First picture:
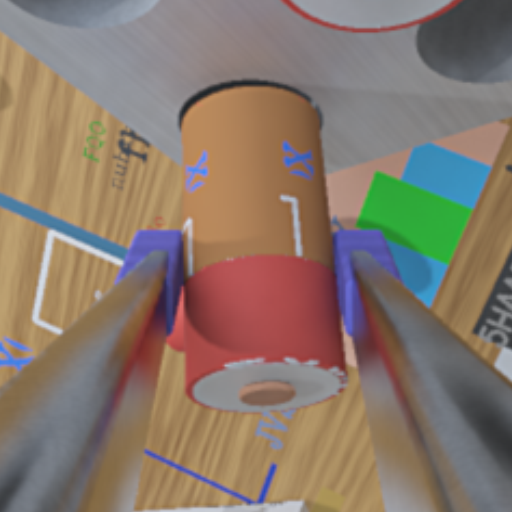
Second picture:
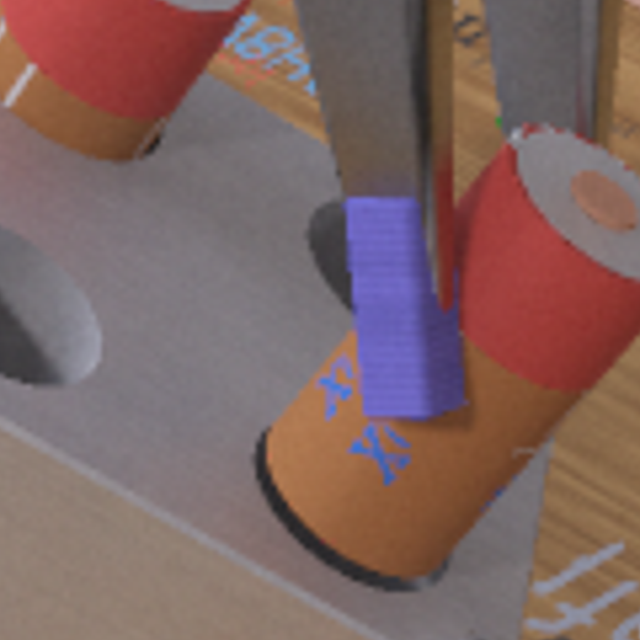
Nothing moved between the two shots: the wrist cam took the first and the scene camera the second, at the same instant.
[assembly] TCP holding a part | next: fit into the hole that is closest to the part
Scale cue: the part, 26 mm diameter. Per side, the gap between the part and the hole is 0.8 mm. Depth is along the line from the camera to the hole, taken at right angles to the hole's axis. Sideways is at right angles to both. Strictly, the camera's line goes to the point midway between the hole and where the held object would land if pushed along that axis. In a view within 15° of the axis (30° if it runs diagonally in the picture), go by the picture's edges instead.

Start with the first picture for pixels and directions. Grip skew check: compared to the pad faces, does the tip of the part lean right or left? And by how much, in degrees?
left, 3°
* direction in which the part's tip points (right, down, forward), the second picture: [-0.54, 0.61, 0.58]
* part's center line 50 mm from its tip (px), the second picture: (601, 205)

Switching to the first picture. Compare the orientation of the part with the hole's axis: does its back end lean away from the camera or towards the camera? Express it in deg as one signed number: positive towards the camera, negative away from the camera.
0
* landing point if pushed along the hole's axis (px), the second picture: (350, 502)

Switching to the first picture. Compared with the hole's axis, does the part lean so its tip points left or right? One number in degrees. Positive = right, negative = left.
-3

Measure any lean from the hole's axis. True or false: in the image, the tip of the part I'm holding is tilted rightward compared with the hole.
False
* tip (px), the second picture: (354, 497)

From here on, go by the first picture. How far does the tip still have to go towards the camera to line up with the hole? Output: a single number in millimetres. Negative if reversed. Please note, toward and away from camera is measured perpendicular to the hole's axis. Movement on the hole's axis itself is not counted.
-0.4
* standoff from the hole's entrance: 0.8 mm
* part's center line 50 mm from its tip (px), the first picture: (266, 389)
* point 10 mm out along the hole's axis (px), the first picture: (250, 168)
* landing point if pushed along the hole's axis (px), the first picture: (250, 121)
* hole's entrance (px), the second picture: (353, 504)
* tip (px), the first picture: (250, 125)
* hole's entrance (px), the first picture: (250, 122)
